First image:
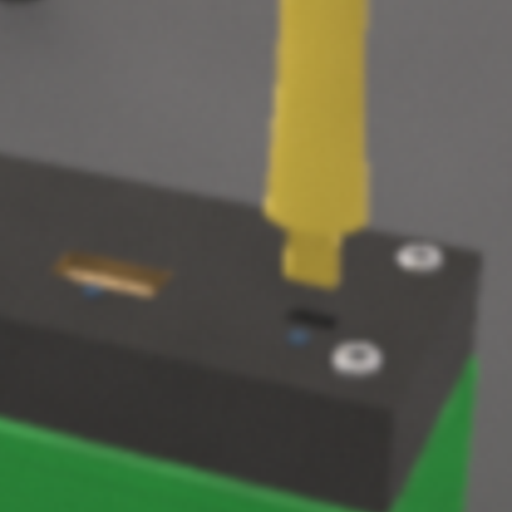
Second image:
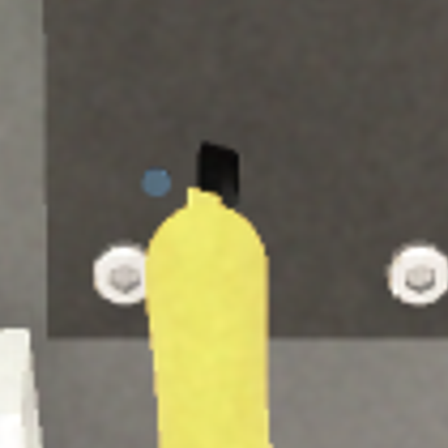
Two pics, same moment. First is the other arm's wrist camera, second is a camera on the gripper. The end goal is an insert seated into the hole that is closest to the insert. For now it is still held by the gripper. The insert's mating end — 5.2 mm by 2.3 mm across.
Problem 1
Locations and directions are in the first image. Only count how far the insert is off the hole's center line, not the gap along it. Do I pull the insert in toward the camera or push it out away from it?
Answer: Push it out away from the camera, 1 mm.
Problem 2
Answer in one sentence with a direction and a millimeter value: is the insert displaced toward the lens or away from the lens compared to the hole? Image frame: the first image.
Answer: It is displaced 1 mm toward the lens.
